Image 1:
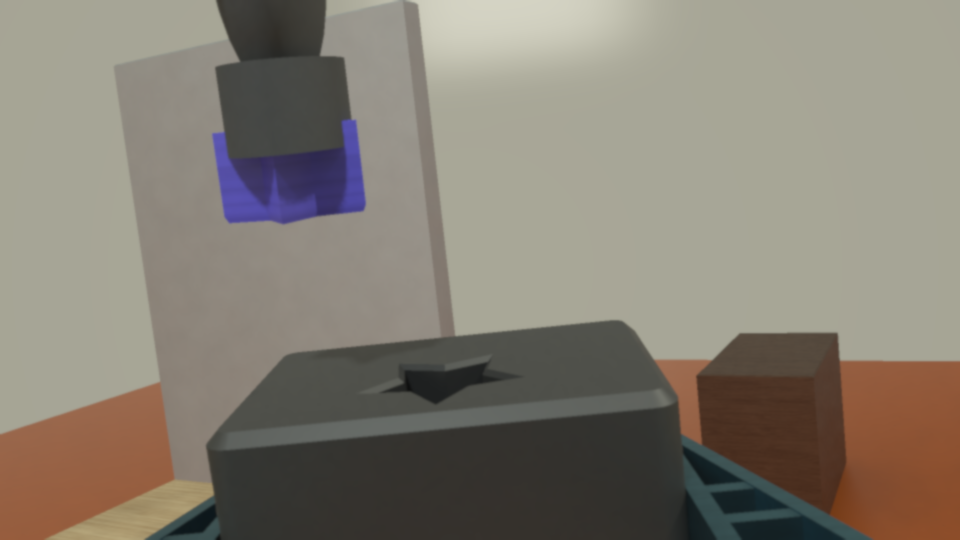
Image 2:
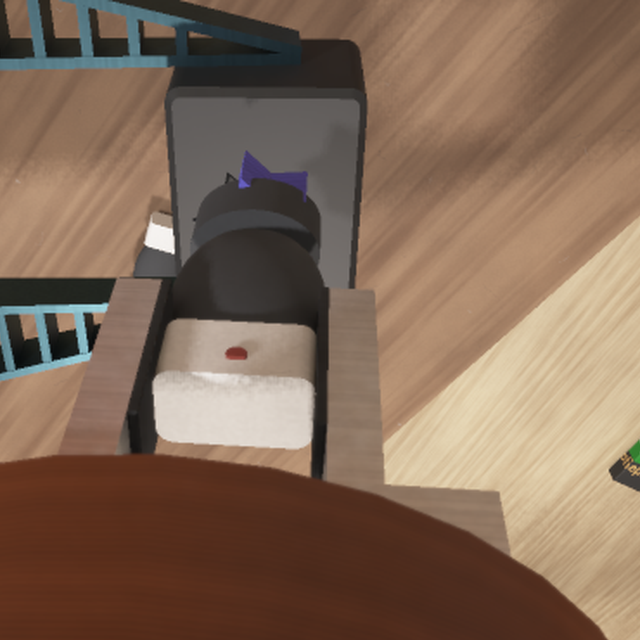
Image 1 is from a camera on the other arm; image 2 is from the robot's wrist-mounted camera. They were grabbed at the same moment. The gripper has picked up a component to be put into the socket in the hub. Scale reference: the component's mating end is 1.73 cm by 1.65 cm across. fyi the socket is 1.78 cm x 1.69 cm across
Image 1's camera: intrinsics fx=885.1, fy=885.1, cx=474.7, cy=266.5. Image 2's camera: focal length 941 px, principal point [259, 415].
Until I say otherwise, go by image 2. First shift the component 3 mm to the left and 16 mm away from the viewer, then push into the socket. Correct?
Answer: Yes. It's already straight, so go ahead.
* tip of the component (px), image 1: [301, 214]
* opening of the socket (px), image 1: [441, 377]
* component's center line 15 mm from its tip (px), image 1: [285, 91]
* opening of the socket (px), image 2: [245, 220]
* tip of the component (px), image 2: [262, 197]
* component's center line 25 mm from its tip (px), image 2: [251, 276]
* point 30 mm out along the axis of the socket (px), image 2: [237, 302]
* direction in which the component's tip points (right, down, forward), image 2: [0.06, -0.64, 0.76]
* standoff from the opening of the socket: 21 mm
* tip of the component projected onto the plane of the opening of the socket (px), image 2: [266, 146]
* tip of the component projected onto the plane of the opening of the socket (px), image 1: [325, 380]
